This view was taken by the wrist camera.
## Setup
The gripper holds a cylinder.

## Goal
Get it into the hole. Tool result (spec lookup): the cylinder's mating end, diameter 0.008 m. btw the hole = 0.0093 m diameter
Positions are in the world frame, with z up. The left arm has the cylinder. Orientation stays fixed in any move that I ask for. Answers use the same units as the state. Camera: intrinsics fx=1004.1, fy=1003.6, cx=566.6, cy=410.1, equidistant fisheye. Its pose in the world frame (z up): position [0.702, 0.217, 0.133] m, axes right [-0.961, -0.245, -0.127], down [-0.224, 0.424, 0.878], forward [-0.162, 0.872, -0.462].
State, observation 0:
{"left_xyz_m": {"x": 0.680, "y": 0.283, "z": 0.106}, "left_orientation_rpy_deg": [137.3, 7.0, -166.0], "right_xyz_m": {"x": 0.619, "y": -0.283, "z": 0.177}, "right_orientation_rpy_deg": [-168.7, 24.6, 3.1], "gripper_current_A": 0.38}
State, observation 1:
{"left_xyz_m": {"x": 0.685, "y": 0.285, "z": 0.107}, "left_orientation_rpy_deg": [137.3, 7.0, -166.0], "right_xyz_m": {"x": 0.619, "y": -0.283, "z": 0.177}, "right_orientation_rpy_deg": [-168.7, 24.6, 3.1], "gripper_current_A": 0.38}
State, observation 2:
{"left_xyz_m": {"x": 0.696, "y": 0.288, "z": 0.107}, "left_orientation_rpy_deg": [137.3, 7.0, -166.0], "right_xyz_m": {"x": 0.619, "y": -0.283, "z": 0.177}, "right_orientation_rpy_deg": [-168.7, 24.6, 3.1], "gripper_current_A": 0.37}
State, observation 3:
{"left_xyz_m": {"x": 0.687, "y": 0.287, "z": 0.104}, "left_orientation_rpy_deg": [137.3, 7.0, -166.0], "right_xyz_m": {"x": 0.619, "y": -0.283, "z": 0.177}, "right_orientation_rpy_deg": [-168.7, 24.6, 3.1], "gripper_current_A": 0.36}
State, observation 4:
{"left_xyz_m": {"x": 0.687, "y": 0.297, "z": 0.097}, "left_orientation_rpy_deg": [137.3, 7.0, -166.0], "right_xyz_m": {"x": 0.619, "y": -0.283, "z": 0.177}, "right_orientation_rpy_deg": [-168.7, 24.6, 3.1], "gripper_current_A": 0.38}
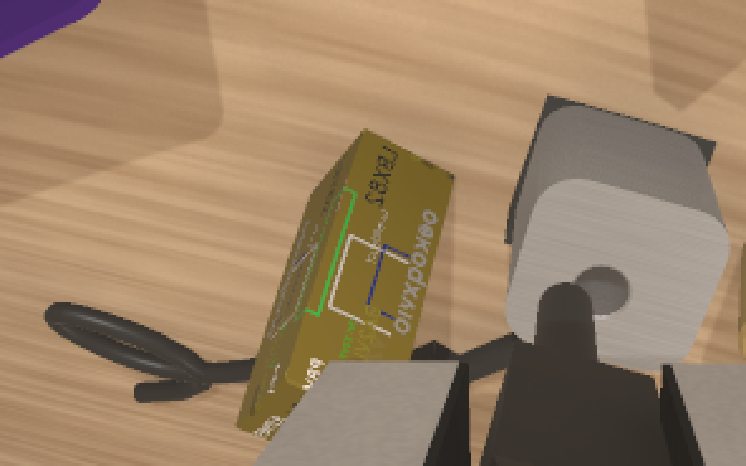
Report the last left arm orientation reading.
[137.3, 7.0, -166.0]

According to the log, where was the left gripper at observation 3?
{"x": 0.687, "y": 0.287, "z": 0.104}

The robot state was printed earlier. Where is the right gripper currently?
{"x": 0.619, "y": -0.283, "z": 0.177}

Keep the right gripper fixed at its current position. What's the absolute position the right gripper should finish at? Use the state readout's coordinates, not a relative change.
{"x": 0.619, "y": -0.283, "z": 0.177}
